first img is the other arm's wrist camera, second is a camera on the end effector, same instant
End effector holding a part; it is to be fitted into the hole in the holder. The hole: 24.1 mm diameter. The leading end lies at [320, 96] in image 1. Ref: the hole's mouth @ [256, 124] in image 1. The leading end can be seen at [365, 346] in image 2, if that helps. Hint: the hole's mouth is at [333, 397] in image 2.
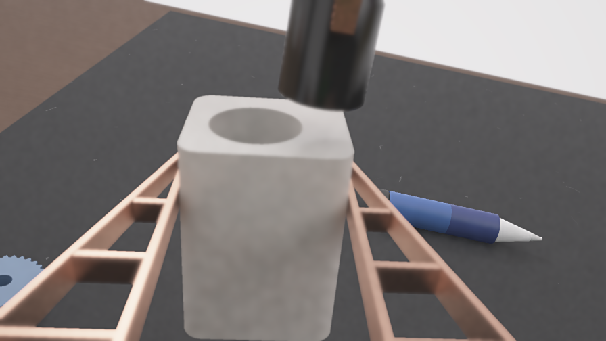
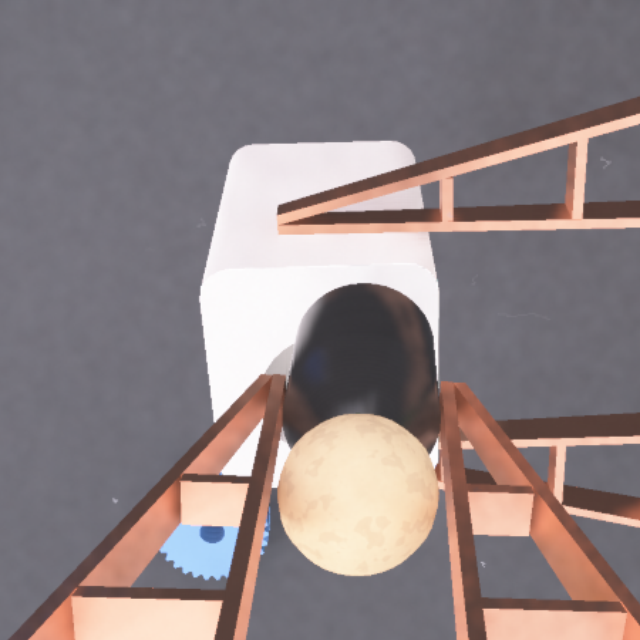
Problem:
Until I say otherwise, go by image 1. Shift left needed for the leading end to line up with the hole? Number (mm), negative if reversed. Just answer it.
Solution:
15
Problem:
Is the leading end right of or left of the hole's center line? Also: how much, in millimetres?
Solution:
right, 15 mm
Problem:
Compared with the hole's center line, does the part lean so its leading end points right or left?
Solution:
left
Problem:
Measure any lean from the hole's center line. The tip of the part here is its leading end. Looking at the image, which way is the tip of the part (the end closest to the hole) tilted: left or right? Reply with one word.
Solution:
left
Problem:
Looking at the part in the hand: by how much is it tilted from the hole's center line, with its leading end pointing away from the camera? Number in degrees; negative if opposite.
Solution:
-2
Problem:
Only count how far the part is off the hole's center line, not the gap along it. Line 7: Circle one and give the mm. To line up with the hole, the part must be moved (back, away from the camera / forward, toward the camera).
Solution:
Back, away from the camera, 5 mm
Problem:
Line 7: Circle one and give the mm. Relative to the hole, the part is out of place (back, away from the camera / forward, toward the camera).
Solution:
Forward, toward the camera, 5 mm
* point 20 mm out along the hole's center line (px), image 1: [258, 47]
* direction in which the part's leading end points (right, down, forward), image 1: [-0.16, 0.89, 0.42]
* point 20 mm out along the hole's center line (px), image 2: [333, 469]
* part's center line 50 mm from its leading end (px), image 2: [356, 536]
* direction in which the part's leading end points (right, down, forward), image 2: [-0.04, -0.42, 0.91]
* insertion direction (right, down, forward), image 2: [-0.08, -0.50, 0.86]
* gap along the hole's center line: 10 mm
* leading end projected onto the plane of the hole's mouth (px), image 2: [363, 314]
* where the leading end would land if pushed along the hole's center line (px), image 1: [316, 136]
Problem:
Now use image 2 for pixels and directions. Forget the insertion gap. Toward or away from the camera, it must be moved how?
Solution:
Away from the camera
